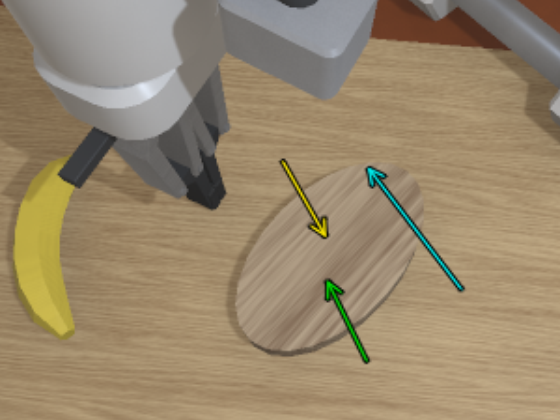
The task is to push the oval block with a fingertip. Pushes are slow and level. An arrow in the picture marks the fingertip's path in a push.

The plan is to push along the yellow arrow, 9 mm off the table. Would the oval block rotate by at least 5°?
No
